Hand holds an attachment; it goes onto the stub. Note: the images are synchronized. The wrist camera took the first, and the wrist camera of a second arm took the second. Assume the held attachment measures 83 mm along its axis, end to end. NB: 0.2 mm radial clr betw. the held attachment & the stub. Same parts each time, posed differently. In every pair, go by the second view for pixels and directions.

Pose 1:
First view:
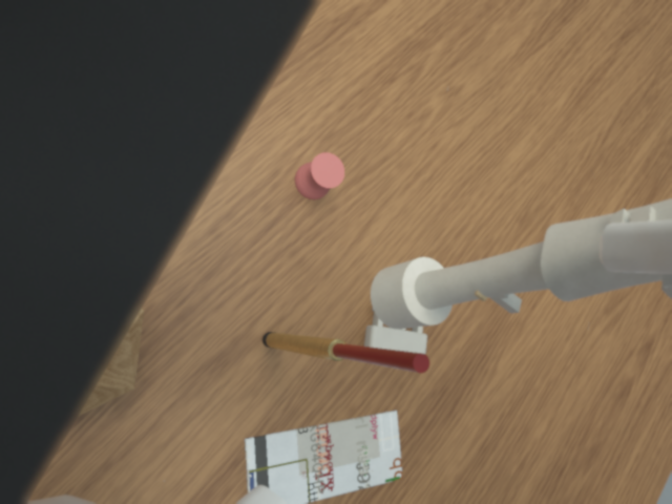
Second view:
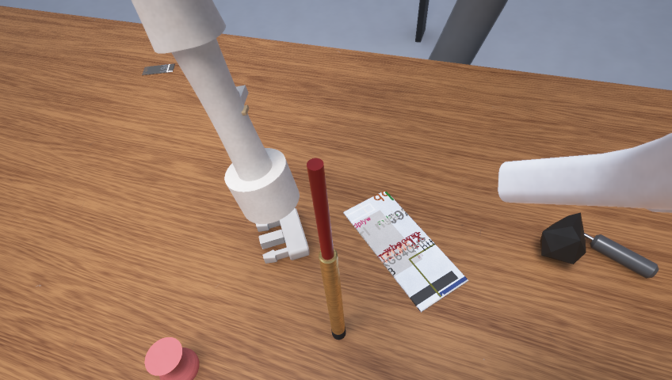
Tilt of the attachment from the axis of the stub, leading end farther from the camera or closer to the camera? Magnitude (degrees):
Closer, 7 degrees
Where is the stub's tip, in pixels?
[315, 164]

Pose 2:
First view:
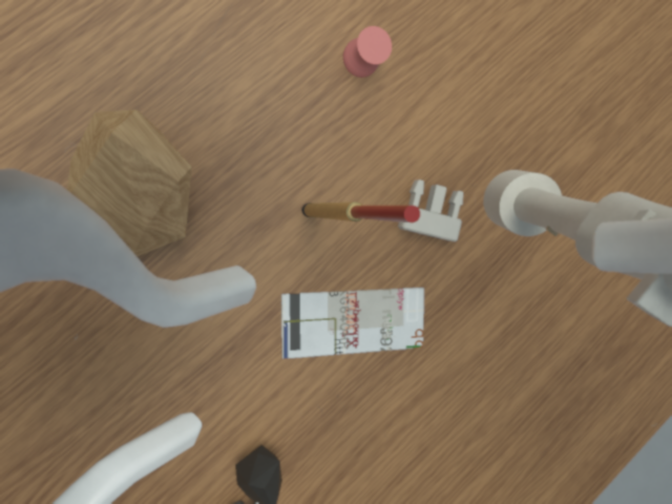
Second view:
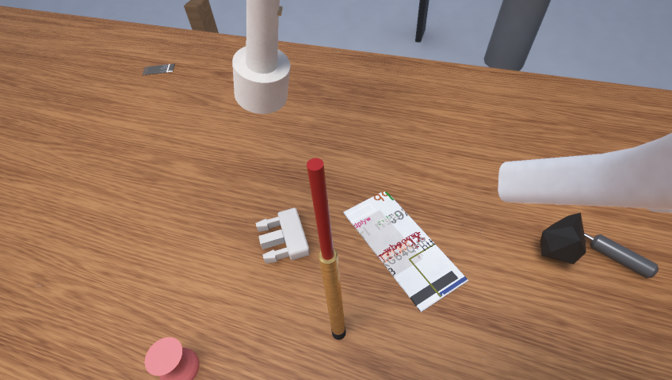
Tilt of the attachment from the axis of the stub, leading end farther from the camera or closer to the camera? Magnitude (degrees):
Farther, 10 degrees
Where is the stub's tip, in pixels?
[315, 164]
